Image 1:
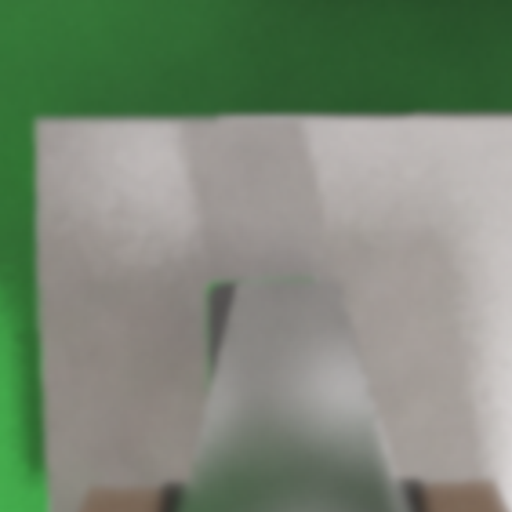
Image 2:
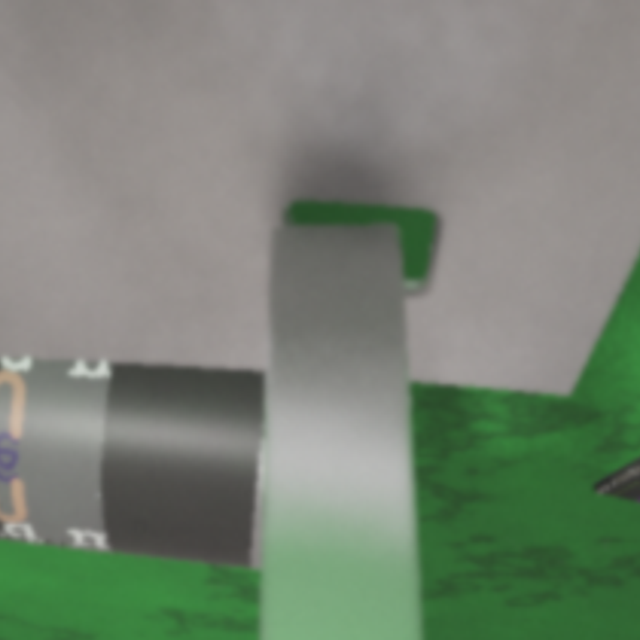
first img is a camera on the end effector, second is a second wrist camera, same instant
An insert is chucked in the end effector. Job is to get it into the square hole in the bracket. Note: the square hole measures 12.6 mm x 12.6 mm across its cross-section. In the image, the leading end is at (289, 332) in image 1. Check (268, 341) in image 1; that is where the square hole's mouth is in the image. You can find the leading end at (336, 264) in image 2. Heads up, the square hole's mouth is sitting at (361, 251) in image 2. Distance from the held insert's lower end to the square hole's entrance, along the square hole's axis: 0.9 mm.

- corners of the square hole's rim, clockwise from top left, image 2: (287, 202), (438, 213), (425, 295), (294, 285)

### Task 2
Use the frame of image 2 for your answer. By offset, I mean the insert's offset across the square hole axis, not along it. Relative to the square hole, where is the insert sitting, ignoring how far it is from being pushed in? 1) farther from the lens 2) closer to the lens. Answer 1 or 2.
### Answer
1

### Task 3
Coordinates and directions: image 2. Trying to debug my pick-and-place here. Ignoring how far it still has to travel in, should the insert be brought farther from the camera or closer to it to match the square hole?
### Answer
Closer

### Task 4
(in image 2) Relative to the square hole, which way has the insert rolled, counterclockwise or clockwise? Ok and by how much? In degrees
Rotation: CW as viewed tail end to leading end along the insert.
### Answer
0°
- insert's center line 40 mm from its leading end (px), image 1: (291, 455)
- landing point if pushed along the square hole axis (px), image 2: (336, 256)
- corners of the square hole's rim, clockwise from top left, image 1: (208, 284), (326, 282), (327, 396), (210, 399)
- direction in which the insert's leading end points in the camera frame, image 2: [-0.02, -0.93, 0.38]
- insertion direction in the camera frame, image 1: [-0.11, 0.07, 0.99]
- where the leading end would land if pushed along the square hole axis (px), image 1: (288, 331)

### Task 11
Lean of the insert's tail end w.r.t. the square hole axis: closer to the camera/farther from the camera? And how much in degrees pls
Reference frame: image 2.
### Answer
closer, 3°

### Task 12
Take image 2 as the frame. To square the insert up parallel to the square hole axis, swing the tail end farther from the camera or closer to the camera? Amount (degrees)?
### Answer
farther, 3°
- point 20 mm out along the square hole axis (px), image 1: (286, 380)
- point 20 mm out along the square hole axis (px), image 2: (342, 454)
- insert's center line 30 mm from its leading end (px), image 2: (340, 584)

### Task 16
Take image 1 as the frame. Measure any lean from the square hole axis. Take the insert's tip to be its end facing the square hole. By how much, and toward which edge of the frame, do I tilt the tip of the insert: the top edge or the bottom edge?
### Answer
3° toward the bottom edge

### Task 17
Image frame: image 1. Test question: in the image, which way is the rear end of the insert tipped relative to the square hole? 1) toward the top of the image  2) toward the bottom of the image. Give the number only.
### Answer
2
